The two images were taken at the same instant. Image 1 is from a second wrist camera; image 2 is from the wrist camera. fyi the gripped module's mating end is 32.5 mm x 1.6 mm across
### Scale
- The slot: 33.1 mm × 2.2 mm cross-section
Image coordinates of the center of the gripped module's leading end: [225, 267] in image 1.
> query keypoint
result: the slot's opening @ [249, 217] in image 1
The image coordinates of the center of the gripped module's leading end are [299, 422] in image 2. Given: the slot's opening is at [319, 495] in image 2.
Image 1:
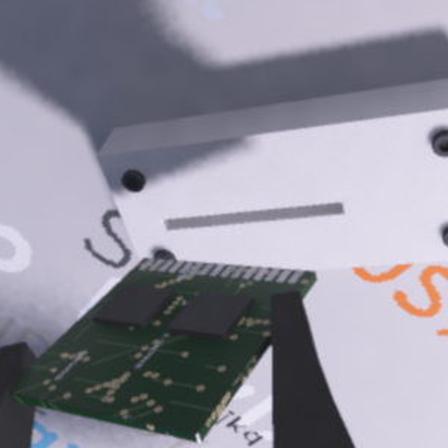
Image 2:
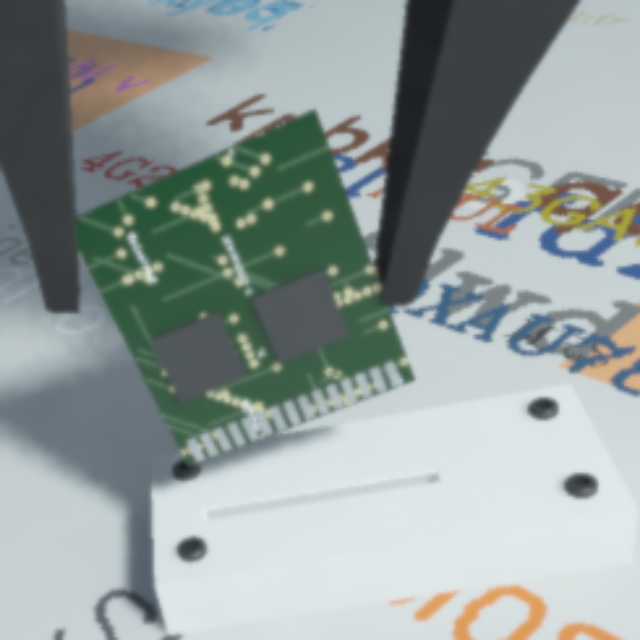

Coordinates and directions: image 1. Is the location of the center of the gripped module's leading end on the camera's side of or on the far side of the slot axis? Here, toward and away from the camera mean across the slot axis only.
far side
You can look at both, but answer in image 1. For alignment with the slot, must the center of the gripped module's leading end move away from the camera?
no
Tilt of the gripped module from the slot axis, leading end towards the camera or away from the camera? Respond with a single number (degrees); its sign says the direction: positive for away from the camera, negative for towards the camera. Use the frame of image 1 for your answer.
+0.8
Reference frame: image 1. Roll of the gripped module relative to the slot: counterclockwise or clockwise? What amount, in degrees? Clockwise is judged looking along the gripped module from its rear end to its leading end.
clockwise, 0.3 degrees
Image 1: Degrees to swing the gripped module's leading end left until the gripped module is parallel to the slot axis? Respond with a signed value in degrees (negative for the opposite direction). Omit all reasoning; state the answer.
+15.6
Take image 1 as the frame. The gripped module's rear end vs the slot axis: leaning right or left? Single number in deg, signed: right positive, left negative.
-15.6
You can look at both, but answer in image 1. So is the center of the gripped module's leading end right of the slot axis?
no
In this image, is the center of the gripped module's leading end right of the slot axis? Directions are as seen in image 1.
no
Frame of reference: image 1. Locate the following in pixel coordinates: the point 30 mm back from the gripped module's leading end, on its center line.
[125, 380]
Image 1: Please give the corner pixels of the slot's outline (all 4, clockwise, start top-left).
[162, 220], [341, 202], [343, 213], [165, 229]
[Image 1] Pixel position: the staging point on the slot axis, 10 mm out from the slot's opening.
[237, 252]
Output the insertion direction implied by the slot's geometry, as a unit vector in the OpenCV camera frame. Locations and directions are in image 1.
[0.23, -0.65, 0.72]
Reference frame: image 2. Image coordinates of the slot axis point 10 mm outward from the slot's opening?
[312, 440]
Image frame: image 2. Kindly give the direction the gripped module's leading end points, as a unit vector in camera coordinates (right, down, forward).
[0.42, 0.77, 0.48]
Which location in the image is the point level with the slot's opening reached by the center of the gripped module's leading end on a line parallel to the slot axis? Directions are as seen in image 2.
[309, 498]
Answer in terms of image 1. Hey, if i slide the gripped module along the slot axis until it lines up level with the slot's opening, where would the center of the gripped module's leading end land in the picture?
[242, 219]
